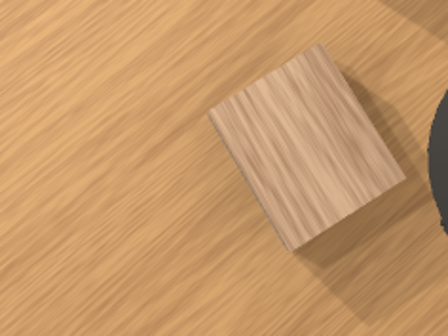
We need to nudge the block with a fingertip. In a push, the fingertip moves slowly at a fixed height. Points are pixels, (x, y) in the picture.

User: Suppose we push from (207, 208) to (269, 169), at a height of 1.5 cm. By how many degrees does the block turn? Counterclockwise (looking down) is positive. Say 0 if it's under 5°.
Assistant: 0
